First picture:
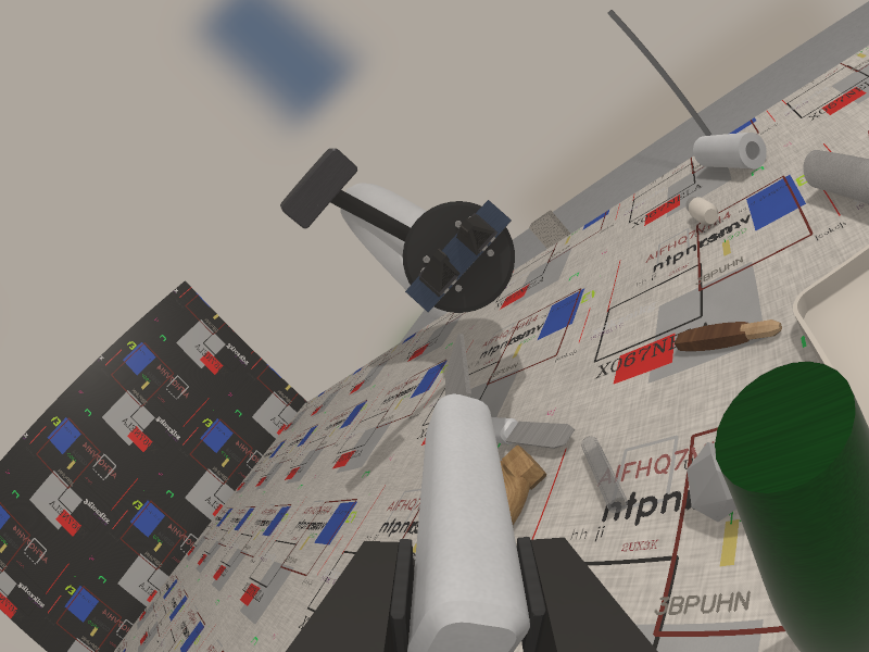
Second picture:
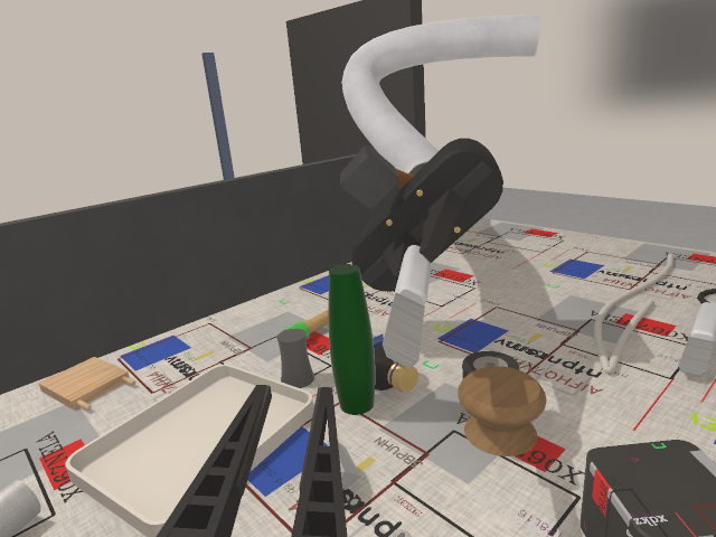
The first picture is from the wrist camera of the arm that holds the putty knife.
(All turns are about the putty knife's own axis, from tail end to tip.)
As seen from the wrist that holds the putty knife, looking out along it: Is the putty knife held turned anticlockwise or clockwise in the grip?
clockwise
